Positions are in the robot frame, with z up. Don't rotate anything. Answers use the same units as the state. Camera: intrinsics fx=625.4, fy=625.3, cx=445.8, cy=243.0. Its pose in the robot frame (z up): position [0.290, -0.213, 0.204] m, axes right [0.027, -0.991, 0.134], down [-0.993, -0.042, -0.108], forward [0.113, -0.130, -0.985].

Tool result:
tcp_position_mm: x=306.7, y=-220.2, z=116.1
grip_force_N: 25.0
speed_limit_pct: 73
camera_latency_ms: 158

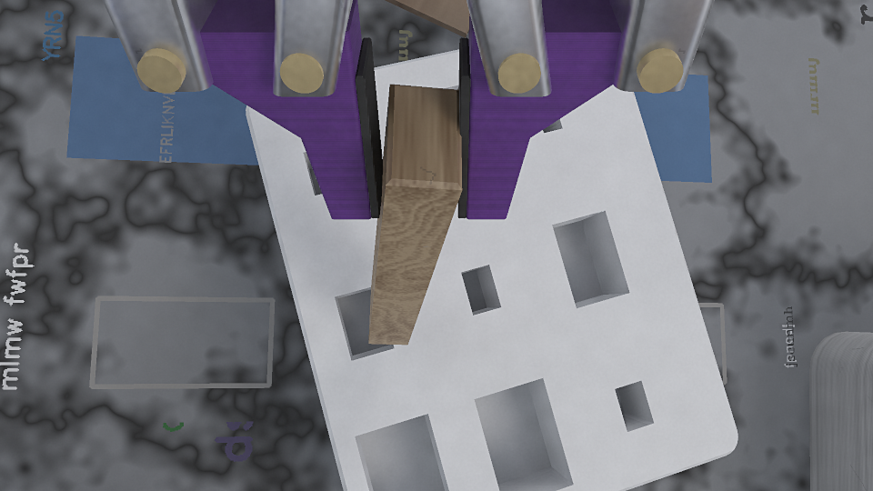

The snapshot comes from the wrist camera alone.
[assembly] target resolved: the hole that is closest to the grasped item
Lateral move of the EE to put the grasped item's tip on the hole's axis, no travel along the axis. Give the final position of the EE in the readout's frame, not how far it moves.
x=304.6, y=-214.7, z=116.1
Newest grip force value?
25.0 N
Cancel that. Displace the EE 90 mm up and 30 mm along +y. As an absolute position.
x=306.7, y=-190.2, z=206.1
